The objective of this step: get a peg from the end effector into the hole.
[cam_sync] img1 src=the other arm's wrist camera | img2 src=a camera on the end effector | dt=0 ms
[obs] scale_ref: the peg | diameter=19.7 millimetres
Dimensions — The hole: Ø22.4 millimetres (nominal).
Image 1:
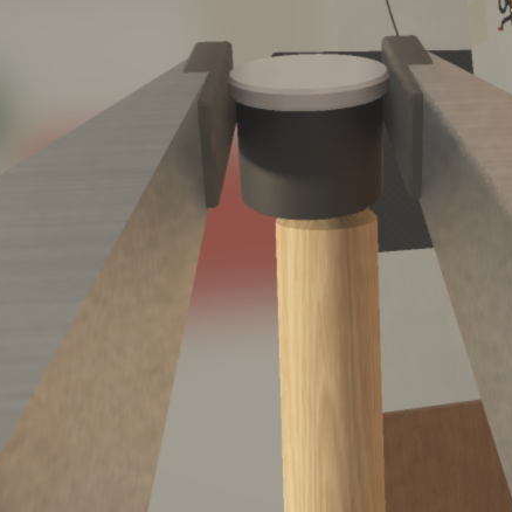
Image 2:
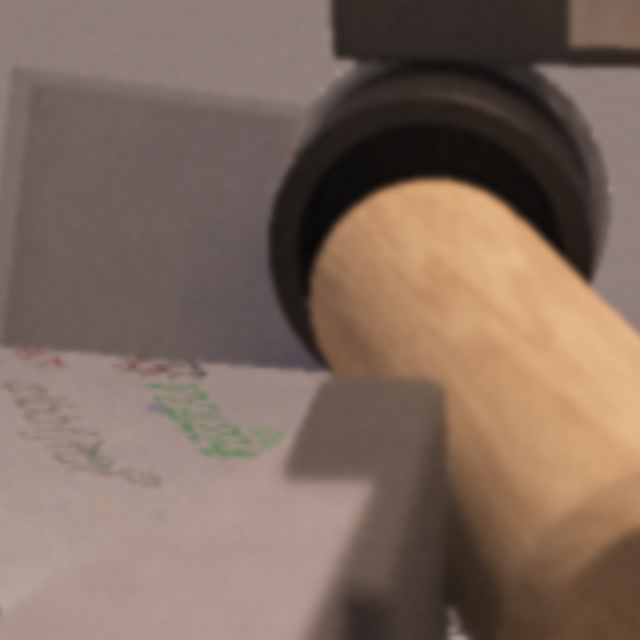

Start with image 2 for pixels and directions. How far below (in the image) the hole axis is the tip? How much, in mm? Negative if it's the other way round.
2.6
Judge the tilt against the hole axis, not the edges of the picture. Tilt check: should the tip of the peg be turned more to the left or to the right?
right
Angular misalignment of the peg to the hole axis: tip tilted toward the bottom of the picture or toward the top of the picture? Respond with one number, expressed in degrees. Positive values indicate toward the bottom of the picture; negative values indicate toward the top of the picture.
0
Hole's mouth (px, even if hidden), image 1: (312, 190)
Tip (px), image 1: (326, 208)
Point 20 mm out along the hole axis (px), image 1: (315, 284)
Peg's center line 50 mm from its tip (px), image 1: (333, 463)
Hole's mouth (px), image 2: (430, 254)
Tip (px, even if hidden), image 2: (427, 294)
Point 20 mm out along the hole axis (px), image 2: (413, 309)
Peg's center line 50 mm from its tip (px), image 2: (549, 461)
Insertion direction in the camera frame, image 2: [-0.07, -0.31, 0.95]
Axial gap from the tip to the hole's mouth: 3.8 mm
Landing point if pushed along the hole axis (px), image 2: (430, 284)
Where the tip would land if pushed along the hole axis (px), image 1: (325, 190)
